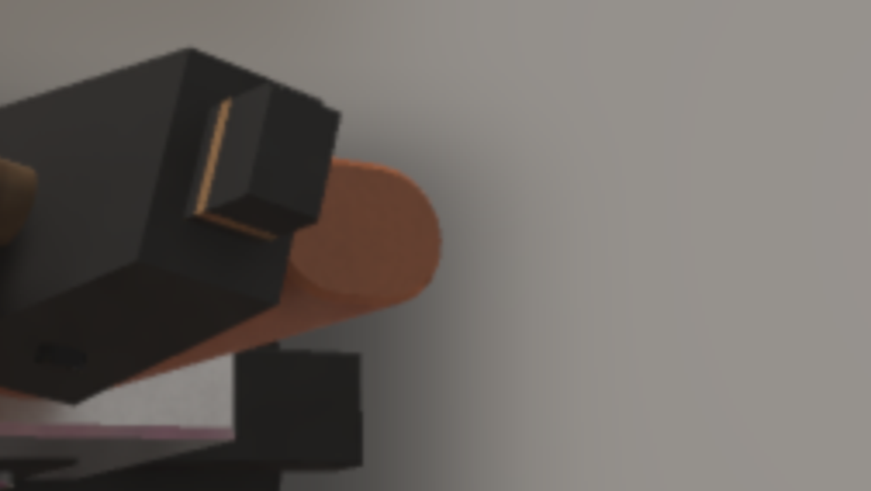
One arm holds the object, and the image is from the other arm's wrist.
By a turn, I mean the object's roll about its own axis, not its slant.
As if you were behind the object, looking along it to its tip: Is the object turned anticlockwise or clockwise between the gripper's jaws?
anticlockwise

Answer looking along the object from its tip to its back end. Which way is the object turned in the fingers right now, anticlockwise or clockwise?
clockwise
